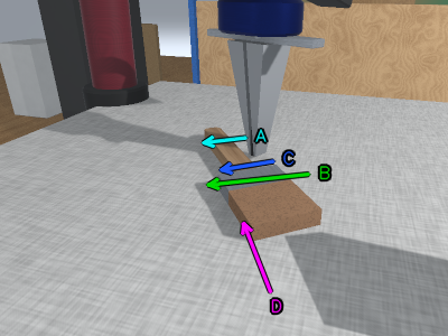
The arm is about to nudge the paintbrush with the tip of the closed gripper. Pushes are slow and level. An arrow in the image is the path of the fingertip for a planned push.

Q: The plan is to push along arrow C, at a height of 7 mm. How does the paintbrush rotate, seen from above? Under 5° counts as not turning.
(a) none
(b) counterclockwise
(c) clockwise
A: b

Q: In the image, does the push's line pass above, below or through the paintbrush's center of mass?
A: Above it

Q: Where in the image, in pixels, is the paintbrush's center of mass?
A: (248, 177)

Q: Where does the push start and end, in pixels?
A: From (273, 161) to (221, 169)
